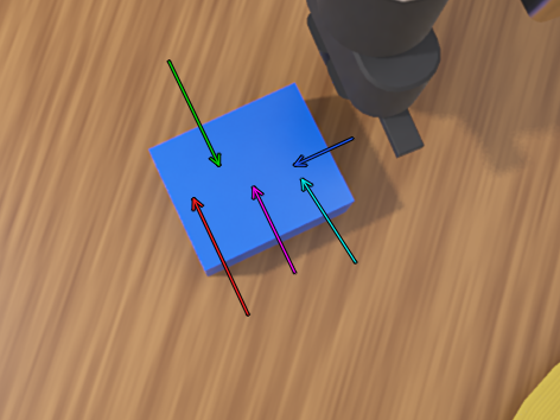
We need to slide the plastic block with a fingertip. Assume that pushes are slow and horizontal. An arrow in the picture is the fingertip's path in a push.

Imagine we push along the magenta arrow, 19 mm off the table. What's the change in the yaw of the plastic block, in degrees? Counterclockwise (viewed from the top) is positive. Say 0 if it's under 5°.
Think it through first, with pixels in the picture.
The push goes from (294, 272) to (253, 187).
In the picture, it goes mostly up.
The center of mass is at (250, 181).
The push's line passes through the center of mass.
Pushing up, through the center of mass, slides it with almost no turn.
Answer: 0
